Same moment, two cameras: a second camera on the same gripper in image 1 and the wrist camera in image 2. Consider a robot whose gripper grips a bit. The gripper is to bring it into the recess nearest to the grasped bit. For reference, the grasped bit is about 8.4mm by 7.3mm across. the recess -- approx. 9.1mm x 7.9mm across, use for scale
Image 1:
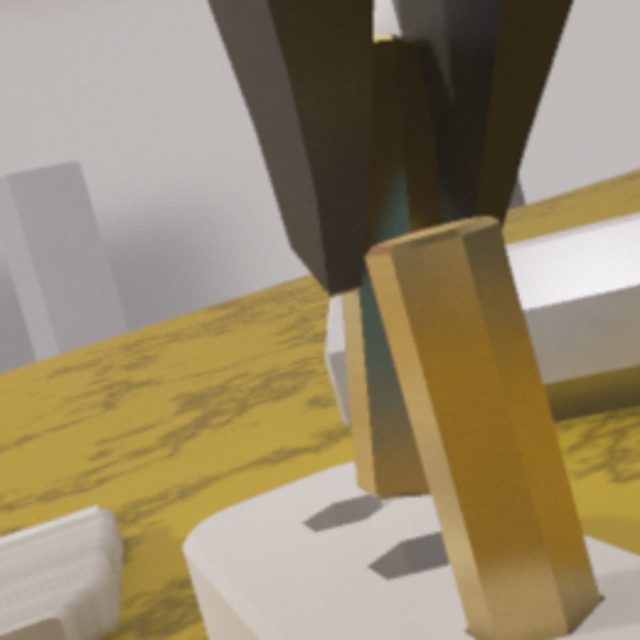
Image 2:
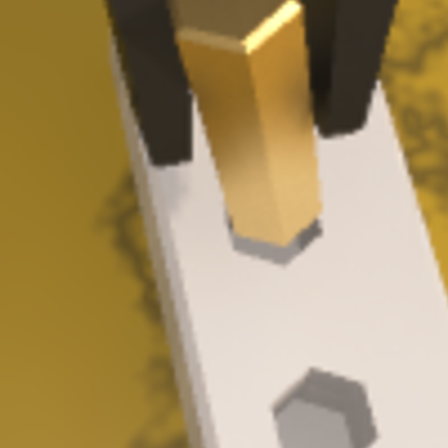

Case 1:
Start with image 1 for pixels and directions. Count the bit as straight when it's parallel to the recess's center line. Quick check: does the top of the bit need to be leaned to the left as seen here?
Yes.
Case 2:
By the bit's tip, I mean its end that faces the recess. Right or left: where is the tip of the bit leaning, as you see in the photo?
left
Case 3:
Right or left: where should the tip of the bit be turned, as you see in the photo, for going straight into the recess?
right
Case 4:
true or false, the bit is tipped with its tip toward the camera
true
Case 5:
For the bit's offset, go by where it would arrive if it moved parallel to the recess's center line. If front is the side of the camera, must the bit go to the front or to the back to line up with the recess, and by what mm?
To the front, 0.7 mm.
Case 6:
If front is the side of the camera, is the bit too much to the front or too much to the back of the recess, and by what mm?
Too much to the back, 0.7 mm.
